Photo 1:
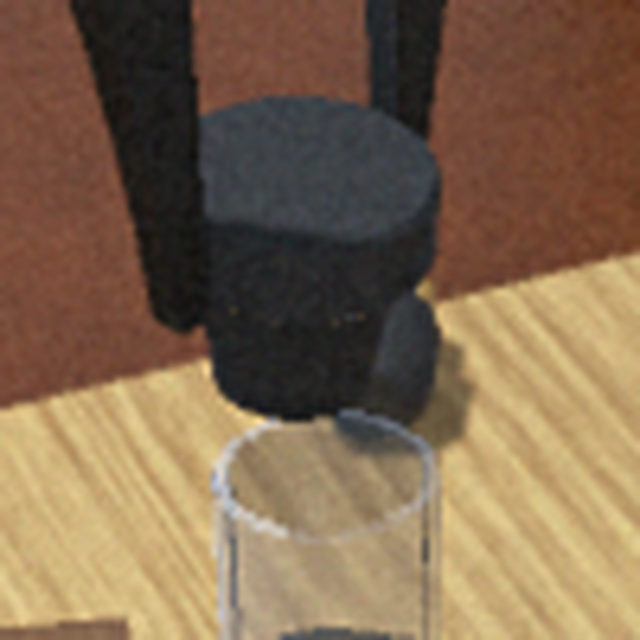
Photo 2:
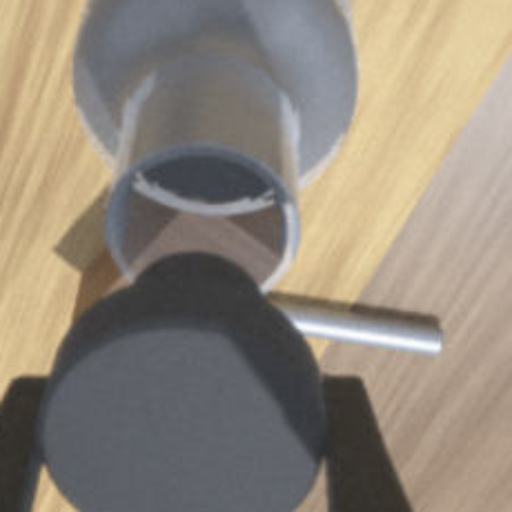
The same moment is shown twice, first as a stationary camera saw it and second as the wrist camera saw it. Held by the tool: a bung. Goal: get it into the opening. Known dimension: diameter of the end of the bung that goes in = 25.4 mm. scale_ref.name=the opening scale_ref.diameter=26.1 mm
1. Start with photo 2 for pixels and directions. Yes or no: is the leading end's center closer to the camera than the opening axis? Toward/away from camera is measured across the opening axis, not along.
no
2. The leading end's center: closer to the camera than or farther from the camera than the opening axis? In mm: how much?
farther, 6.1 mm
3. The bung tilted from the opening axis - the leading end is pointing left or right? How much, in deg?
0 degrees
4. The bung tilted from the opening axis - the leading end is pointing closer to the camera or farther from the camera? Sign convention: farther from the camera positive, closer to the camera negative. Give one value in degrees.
5
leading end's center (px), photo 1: (291, 373)
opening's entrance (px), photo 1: (325, 472)
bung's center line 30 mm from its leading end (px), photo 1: (300, 182)
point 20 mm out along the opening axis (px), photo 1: (321, 343)
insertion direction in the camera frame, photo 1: [0.06, 0.83, 0.55]
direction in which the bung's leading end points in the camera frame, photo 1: [0.00, 0.80, 0.60]
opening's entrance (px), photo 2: (202, 233)
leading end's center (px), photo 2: (195, 314)
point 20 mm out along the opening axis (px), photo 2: (195, 309)
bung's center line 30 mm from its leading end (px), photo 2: (182, 437)
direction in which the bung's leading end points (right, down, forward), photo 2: [0.00, -0.54, 0.84]
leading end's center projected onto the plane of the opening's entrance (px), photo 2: (199, 267)
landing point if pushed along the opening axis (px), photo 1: (294, 453)
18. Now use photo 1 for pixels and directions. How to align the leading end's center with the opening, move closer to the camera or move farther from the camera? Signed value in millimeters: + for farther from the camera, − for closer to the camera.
-4.6
